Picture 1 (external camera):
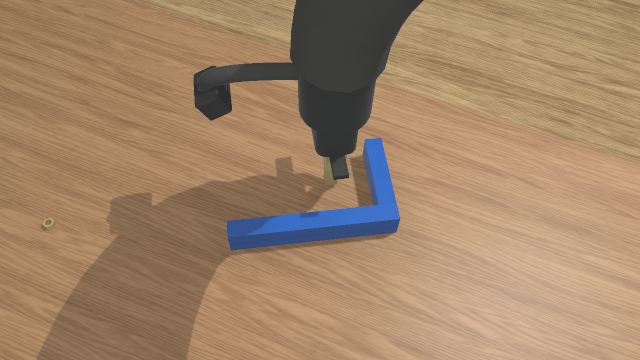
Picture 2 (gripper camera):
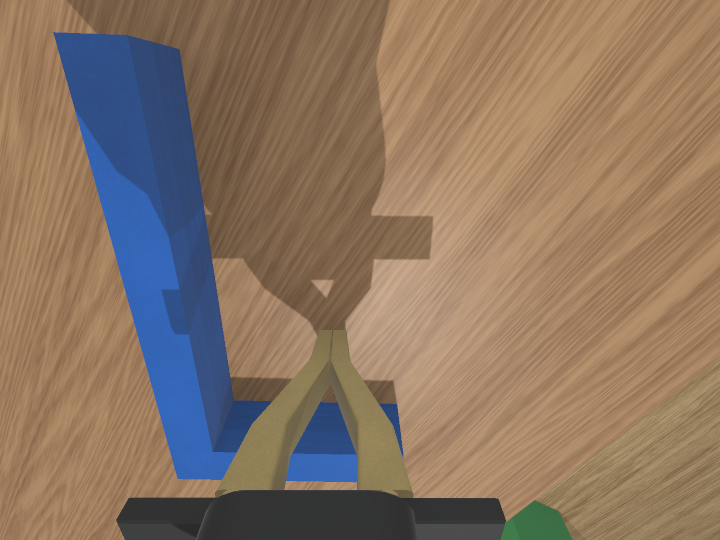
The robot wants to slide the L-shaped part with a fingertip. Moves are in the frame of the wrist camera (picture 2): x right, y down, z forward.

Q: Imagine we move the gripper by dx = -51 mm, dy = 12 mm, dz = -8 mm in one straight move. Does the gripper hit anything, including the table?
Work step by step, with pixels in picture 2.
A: Path of the gripper's tip: (333, 342) to (205, 376)
Height above the table: 5 mm to 18 mm
After 41 mm, a finger hits the L-shaped part at (197, 381).
Answer: Yes
